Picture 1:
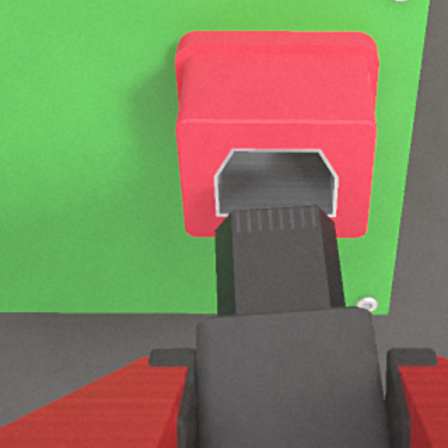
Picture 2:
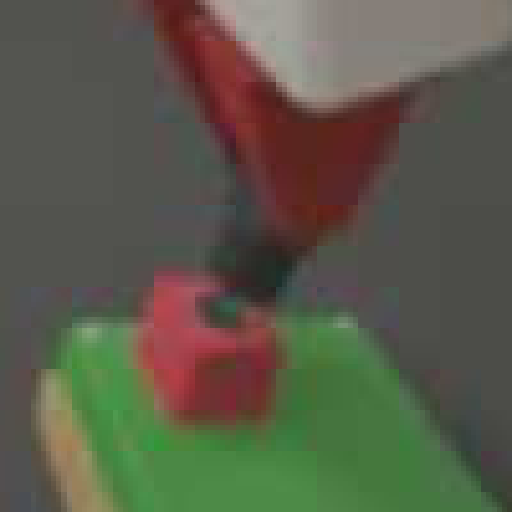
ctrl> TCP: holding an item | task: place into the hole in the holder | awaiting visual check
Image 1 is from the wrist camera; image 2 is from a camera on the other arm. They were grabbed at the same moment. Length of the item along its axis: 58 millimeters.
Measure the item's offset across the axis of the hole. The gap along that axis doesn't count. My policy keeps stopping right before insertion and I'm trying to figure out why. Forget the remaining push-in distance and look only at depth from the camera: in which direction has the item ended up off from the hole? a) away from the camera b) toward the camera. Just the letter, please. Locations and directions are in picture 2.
a
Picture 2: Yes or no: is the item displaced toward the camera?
No
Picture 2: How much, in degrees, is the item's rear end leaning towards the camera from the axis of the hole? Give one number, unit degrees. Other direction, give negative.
-12
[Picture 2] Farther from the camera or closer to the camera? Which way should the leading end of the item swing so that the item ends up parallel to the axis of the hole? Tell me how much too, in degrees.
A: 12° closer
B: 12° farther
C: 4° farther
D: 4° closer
B
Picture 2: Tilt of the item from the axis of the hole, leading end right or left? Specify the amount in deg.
10° left
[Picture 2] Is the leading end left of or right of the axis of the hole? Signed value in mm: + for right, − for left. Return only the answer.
2
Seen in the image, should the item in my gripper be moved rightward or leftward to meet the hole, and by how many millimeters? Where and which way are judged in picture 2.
Leftward, 2 mm
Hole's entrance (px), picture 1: [276, 183]
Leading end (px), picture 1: [274, 229]
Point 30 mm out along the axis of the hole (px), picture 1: [274, 330]
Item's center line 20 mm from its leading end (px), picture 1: [284, 348]
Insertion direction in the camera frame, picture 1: [0.00, -0.62, 0.79]
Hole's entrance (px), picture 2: [220, 311]
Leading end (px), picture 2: [235, 285]
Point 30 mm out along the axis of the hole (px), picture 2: [250, 217]
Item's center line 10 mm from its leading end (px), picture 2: [252, 253]
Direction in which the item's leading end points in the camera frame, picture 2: [-0.43, 0.85, 0.30]
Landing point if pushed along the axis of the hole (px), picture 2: [227, 312]
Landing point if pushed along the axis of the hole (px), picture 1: [275, 191]
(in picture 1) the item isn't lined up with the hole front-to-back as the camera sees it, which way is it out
back, away from the camera
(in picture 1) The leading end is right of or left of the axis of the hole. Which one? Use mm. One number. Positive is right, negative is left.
0
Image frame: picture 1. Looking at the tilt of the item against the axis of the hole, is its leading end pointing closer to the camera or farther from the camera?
Closer
